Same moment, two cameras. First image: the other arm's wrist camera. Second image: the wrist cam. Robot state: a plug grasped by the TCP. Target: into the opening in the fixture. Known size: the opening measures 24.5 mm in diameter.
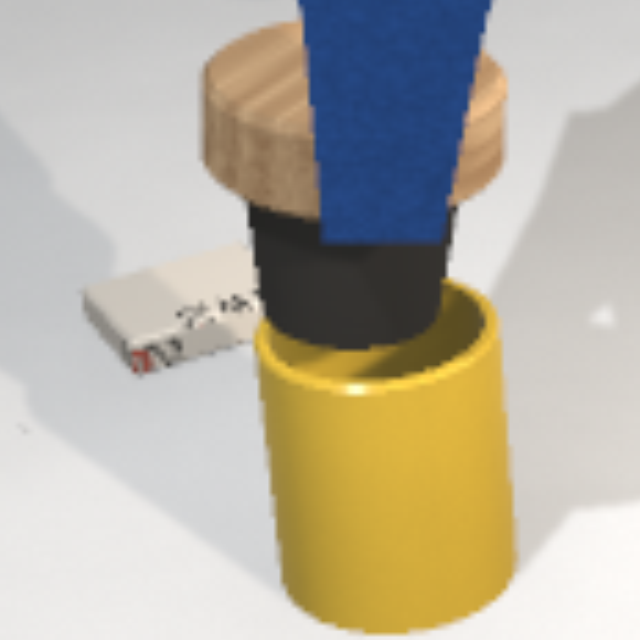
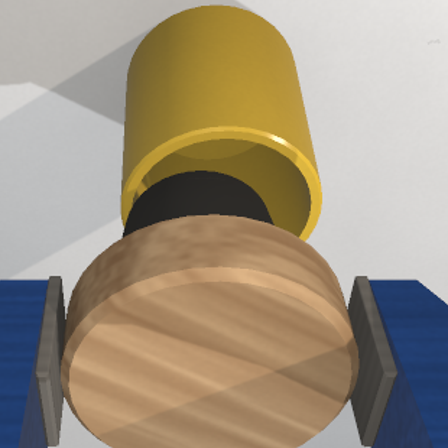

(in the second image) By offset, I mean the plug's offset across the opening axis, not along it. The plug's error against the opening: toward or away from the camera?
Away

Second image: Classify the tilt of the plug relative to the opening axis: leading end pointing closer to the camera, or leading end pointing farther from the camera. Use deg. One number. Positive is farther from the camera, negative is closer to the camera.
+6

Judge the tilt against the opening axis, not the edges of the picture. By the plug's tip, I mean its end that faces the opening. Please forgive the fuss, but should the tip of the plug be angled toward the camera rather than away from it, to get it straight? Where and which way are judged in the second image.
Yes

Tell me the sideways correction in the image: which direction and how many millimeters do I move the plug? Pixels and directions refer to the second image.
Right, 3 mm

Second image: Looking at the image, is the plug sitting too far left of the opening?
Yes
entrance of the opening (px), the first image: (375, 326)
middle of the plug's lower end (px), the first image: (350, 306)
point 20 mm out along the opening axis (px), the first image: (359, 162)
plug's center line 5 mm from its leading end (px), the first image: (350, 266)
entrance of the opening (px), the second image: (220, 212)
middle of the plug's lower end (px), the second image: (197, 233)
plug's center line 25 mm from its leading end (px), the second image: (207, 364)
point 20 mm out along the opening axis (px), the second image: (229, 323)
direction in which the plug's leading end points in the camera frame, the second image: [0.00, -0.69, 0.72]
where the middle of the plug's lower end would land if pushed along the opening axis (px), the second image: (197, 227)
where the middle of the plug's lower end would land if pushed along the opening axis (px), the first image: (351, 315)

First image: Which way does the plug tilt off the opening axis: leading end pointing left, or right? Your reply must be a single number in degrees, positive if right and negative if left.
-6

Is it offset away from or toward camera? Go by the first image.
Away

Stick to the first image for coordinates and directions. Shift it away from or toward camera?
Toward

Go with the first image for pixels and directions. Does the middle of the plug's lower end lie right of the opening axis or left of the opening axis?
left

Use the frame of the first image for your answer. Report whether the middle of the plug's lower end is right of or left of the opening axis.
left
